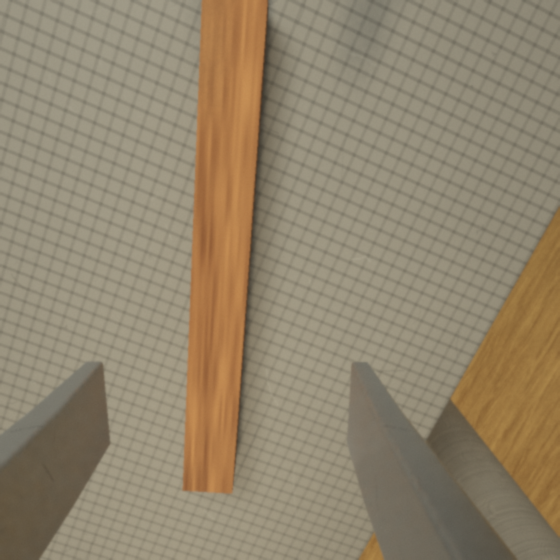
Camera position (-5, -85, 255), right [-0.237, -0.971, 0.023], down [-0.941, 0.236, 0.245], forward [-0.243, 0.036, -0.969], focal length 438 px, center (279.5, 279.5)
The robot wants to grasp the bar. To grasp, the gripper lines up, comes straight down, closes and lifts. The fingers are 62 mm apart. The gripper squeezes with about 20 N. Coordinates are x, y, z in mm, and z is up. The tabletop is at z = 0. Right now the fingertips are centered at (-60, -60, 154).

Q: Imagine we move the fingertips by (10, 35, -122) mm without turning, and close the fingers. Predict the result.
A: The fingers miss it, and close on air.
